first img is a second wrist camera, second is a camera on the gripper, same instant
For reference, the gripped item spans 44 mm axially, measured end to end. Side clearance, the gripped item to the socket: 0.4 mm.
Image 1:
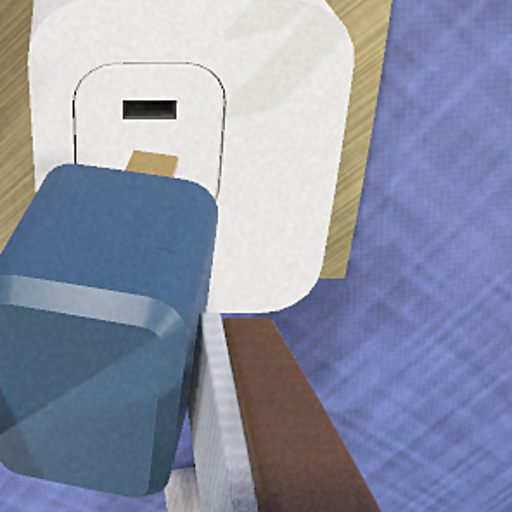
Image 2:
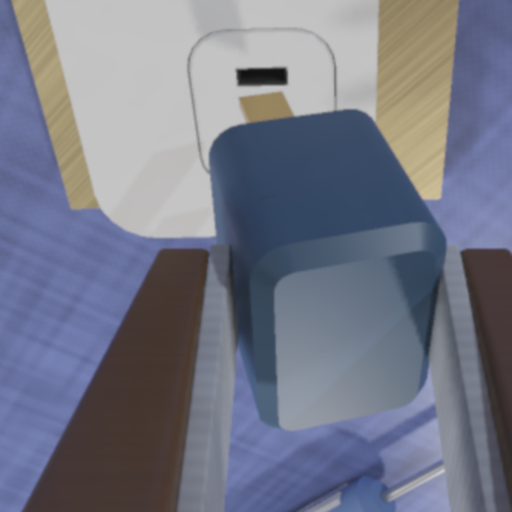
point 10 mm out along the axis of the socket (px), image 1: (154, 180)
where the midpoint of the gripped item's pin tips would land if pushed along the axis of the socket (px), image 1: (148, 160)
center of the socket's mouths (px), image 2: (265, 114)
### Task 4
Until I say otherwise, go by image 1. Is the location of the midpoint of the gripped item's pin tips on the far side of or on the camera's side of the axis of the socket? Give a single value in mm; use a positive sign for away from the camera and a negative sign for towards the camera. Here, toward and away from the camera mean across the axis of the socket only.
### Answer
2.3
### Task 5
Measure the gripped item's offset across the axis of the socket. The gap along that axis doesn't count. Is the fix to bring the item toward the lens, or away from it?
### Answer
Toward the lens, 2.3 mm.
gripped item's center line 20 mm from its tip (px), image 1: (124, 274)
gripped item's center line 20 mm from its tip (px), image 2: (296, 217)
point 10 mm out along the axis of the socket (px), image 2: (262, 149)
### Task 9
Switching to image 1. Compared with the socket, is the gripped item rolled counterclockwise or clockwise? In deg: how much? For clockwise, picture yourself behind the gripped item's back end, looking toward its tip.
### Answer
2° clockwise
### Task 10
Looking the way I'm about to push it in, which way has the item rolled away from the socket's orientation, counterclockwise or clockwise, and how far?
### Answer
Clockwise, 2°.
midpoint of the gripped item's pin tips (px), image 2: (261, 136)
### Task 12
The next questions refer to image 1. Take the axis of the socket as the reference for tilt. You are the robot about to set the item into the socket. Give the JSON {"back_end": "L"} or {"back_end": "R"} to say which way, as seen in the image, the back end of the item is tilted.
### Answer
{"back_end": "L"}
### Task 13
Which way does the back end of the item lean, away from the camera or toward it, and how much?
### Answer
Toward the camera, 3 degrees.
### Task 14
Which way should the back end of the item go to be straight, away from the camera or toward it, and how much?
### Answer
Away from the camera, 3 degrees.
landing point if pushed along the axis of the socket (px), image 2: (264, 100)
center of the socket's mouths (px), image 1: (149, 147)
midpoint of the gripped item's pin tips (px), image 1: (153, 195)
